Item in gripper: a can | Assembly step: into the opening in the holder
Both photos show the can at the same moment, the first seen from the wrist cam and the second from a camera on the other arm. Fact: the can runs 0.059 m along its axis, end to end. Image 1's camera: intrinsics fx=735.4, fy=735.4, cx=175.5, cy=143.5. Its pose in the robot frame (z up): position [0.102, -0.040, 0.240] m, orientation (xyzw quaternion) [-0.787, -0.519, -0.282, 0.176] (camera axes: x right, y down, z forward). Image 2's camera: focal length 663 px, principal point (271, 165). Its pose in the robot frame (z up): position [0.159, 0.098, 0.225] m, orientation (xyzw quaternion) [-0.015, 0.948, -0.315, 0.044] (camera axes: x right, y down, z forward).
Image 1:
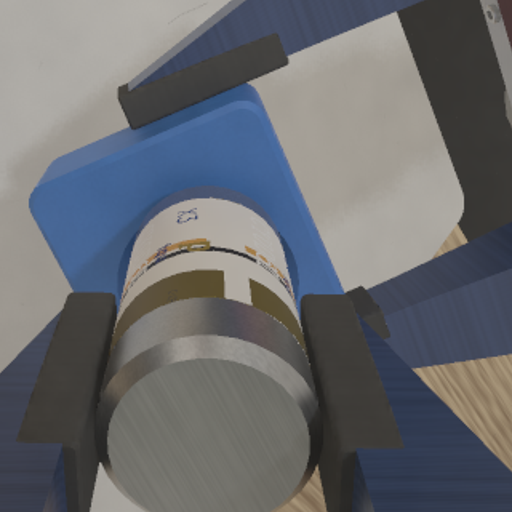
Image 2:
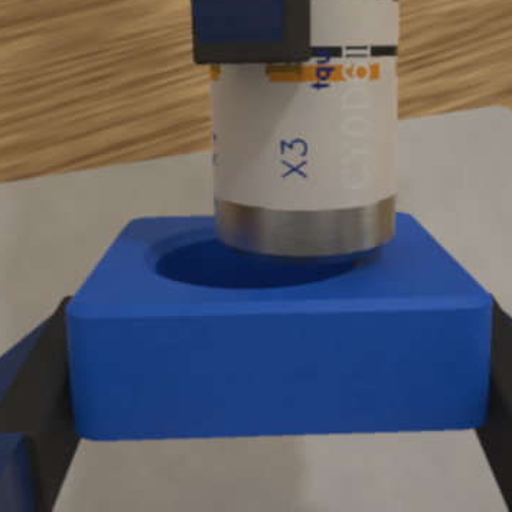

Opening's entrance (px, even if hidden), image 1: (207, 285)
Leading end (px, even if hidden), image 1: (207, 251)
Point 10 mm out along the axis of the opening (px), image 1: (207, 309)
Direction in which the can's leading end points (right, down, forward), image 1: [0.04, -0.29, 0.96]
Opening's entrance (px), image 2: (254, 250)
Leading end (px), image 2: (304, 240)
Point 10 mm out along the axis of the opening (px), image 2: (253, 194)
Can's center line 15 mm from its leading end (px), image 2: (303, 152)
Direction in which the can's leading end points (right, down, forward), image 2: [0.02, 0.99, 0.17]
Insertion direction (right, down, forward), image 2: [0.02, 0.99, 0.17]
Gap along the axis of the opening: 0.003 m
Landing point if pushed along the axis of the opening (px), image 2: (304, 255)
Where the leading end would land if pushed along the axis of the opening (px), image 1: (207, 245)

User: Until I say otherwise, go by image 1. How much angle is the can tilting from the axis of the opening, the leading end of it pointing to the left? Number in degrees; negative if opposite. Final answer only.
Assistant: 0

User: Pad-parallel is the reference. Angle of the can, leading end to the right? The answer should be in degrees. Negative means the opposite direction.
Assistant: 0

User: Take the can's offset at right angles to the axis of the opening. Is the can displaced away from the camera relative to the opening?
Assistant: No

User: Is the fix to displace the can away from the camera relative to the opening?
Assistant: Yes

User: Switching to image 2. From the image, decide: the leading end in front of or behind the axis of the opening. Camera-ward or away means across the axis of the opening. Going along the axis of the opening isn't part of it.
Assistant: In front

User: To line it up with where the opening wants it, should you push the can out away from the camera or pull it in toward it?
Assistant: Push out
